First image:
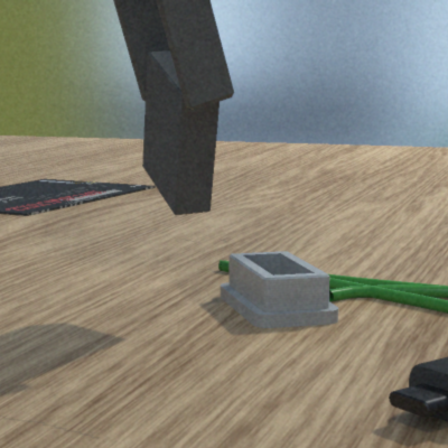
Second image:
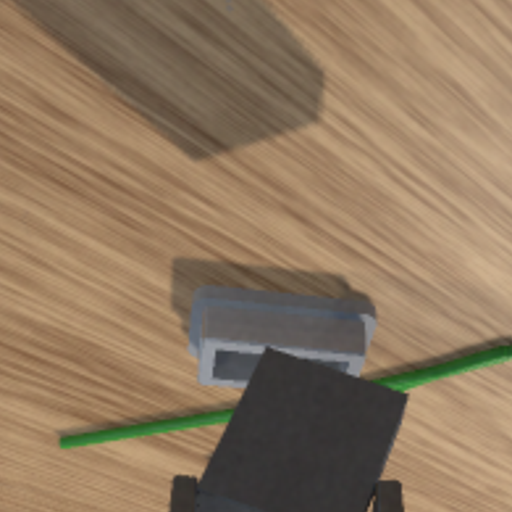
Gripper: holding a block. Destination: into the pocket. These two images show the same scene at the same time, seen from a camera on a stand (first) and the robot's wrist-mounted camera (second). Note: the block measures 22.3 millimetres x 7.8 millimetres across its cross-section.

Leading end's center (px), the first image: [175, 189]
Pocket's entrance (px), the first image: [277, 263]
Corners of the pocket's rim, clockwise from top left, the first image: [242, 255], [280, 253], [315, 273], [273, 275]
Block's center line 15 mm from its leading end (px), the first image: [179, 124]
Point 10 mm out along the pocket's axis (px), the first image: [277, 217]
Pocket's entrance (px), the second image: [279, 370]
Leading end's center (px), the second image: [335, 384]
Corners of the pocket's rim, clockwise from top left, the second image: [215, 349], [350, 362], [339, 390], [211, 378]
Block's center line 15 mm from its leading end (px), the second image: [300, 463]
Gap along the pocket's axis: 16 mm
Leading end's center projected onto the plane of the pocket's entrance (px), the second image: [334, 299]
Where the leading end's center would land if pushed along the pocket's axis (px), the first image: [176, 263]

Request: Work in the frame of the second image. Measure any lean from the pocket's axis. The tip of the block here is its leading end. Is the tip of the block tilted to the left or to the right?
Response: The tip is tilted to the right.

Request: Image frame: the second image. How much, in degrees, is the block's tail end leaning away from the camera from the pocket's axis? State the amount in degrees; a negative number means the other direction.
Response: -4

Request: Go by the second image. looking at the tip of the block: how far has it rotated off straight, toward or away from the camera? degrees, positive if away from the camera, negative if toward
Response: +4°

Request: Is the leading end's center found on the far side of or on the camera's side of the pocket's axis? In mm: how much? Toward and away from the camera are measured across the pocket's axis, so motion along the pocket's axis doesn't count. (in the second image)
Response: 20 mm to the camera's side

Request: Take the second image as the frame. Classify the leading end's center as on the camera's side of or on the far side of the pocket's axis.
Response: Camera's side

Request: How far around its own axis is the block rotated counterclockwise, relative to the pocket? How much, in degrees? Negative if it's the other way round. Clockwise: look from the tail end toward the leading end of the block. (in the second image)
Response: 7

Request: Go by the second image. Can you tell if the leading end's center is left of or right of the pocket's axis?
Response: Right

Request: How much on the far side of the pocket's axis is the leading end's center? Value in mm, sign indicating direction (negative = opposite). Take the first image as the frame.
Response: 0
